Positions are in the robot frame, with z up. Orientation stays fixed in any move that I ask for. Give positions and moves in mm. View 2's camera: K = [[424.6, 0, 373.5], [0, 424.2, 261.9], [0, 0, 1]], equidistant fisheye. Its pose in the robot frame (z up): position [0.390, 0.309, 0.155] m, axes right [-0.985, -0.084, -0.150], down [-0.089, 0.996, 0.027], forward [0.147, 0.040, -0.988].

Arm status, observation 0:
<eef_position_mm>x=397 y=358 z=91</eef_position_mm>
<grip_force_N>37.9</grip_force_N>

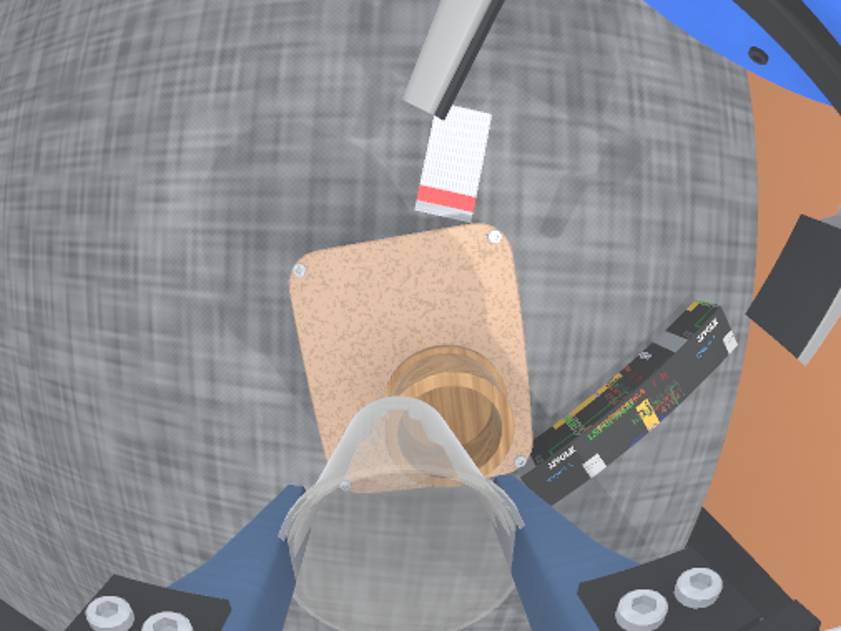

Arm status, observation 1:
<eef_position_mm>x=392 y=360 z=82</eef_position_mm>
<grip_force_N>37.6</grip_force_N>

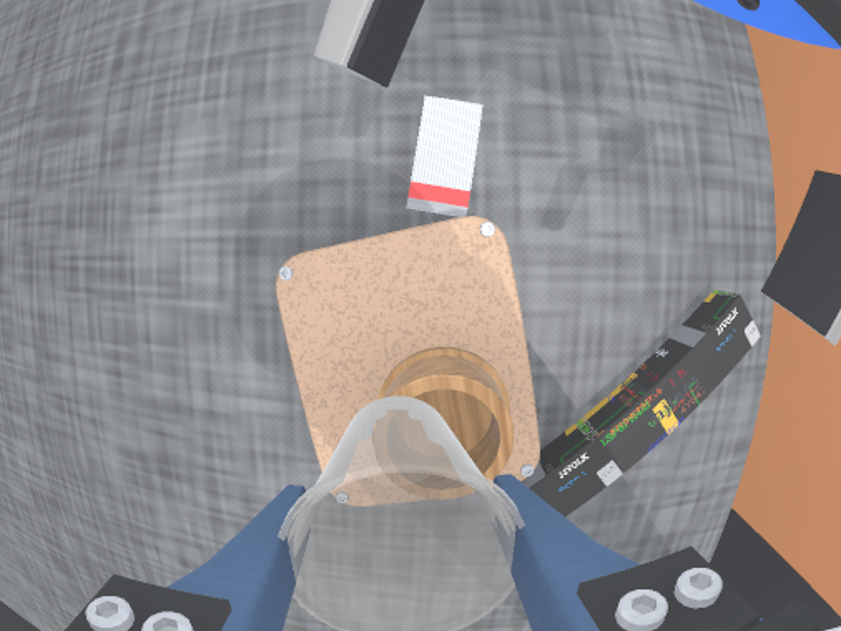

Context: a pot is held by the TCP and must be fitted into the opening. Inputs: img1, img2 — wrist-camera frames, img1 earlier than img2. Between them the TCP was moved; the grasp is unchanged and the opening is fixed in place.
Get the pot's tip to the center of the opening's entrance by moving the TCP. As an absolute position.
x=380 y=359 z=79
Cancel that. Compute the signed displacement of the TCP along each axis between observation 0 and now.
x=-5 y=2 z=-9
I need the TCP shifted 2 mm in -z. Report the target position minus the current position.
x=0 y=0 z=-2
